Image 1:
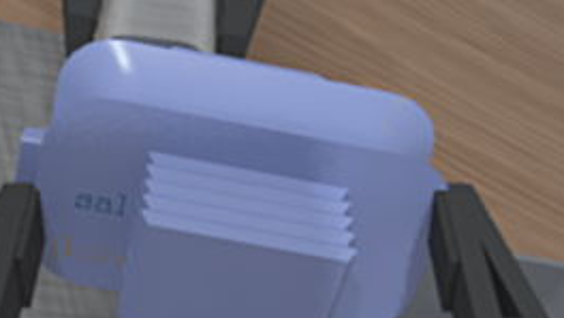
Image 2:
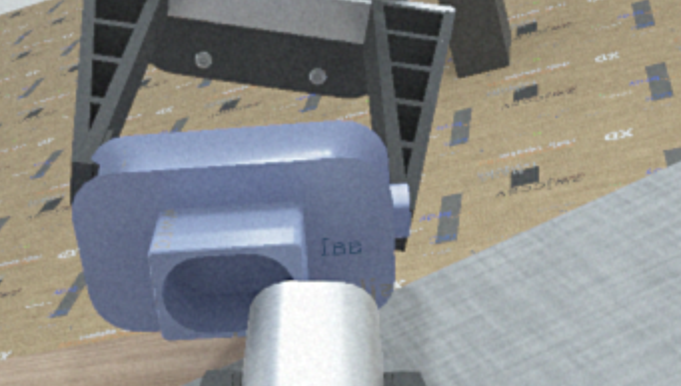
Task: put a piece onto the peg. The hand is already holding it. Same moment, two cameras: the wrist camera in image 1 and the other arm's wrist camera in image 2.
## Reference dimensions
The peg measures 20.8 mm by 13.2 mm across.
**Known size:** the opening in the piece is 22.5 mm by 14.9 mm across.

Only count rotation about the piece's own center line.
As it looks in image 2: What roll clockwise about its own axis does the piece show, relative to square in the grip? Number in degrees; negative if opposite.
-13
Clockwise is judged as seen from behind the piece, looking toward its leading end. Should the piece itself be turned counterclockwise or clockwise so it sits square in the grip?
counterclockwise
